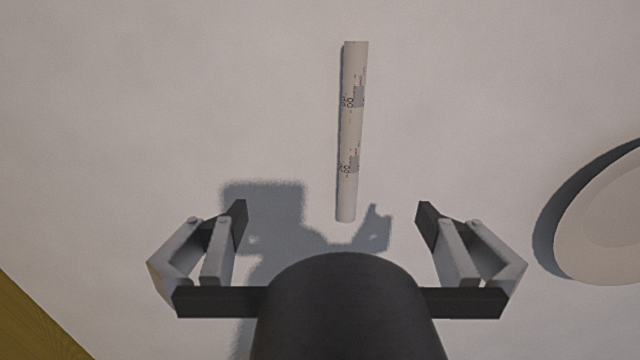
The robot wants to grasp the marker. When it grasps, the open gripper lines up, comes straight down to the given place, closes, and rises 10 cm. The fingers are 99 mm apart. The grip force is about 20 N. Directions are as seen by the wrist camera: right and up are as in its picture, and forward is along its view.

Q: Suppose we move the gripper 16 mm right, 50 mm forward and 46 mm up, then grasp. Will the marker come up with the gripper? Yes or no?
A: Yes
